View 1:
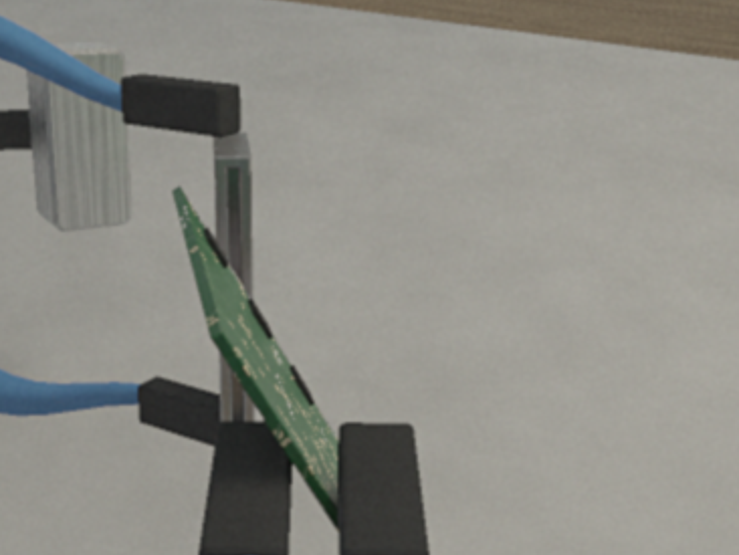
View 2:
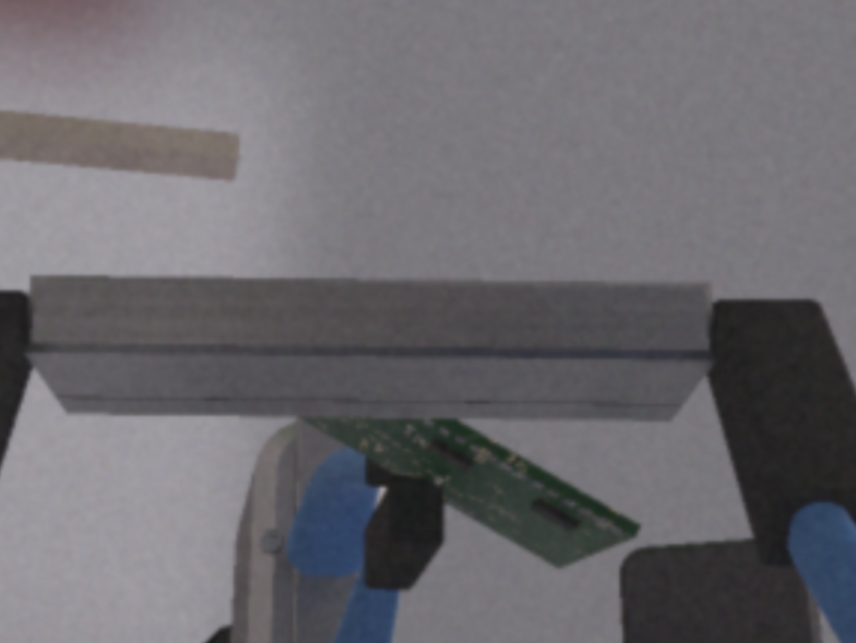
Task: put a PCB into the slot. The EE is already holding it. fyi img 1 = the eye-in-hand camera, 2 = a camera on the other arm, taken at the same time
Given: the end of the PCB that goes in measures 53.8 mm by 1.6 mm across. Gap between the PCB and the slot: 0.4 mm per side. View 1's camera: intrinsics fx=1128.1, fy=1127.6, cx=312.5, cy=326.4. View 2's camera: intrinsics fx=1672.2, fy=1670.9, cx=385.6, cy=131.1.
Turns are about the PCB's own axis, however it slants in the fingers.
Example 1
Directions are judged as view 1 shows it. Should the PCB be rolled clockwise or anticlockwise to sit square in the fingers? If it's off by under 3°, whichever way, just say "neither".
clockwise
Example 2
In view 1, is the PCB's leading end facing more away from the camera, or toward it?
away
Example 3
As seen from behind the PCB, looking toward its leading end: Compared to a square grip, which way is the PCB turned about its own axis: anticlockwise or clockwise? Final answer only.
anticlockwise
